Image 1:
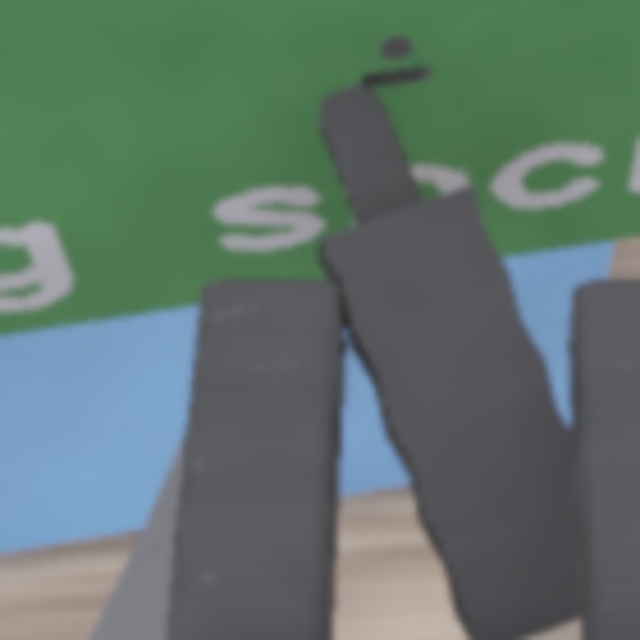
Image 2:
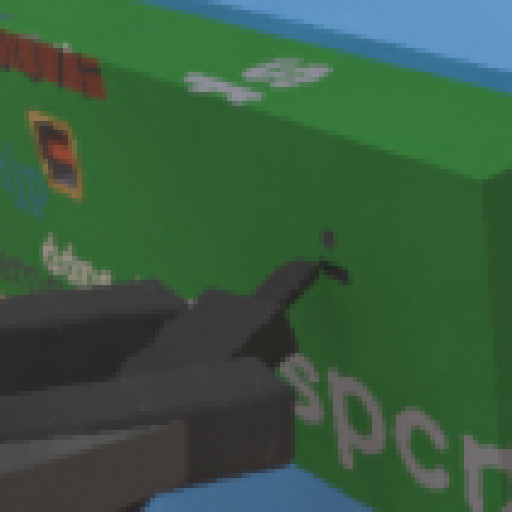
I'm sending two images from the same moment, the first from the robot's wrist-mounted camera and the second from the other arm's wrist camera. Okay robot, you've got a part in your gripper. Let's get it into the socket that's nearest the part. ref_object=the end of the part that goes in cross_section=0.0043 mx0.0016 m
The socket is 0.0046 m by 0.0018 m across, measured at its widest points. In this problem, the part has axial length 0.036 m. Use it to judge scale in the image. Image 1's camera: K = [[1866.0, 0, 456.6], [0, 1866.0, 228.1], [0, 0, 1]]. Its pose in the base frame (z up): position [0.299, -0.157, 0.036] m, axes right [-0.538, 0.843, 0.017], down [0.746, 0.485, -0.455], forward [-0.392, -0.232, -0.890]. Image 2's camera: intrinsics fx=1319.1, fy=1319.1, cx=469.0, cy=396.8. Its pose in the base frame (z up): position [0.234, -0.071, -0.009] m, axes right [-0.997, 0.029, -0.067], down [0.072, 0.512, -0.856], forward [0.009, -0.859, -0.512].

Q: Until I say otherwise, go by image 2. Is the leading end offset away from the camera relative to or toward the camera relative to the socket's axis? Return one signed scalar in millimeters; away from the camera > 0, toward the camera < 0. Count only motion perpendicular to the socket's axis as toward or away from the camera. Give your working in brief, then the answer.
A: Image 2: leading end at (308, 264), socket at (334, 271)
Image 1: leading end at (342, 92), socket at (396, 77)
Let g be the gap along the axis, d the offset away from image 2's camera, and s the offset downward in image 2
s ≈ -1.8 mm
In image 2 it looks 2.1 mm out along the axis: 0.84 g + 0.54 d = 2.1
In image 1 it looks -3.6 mm across the axis (right is positive): -0.91 d + 0.41 s = -3.6
Solving: g = 0.5 mm, d = 3.1 mm
Final answer: 3.1
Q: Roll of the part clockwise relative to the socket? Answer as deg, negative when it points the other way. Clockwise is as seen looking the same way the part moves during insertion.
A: 0
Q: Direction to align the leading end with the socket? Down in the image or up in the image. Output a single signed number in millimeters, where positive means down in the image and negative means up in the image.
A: 1.8
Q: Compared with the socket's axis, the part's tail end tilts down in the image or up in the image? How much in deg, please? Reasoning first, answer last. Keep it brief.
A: Leading end at (308, 264)
10 mm back along its center line: (247, 323)
If it were straight, that would be at (227, 299)
The difference has a component of 30.0 px down in the image
At about 10.34 px/mm, that's 30.0 / 10.34 = 2.9 mm
Its tail end leans asin(2.9 / 10) = 17° that way, so its leading end points up in the image
Final answer: Down, 17°
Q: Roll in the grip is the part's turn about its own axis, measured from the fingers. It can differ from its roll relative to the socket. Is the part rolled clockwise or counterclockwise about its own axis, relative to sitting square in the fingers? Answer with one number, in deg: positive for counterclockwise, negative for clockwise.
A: -5
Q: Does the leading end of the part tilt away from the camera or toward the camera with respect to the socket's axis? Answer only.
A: Away
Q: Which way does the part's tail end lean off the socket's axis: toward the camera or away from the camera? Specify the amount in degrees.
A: Toward, 4°
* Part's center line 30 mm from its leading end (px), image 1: (520, 539)
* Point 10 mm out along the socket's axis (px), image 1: (423, 214)
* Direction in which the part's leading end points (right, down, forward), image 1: [-0.37, -0.91, 0.21]
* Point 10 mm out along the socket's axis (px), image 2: (253, 307)
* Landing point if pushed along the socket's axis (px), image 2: (311, 262)
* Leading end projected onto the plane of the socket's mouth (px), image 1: (340, 85)
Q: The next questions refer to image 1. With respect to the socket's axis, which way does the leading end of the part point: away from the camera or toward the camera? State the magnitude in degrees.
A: Toward, 14°
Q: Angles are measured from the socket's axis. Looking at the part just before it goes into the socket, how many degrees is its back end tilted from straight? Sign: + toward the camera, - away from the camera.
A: -14°
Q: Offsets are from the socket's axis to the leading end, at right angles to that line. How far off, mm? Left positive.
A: 3.6 mm
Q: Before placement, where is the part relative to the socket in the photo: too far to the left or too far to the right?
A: It's too far to the left.
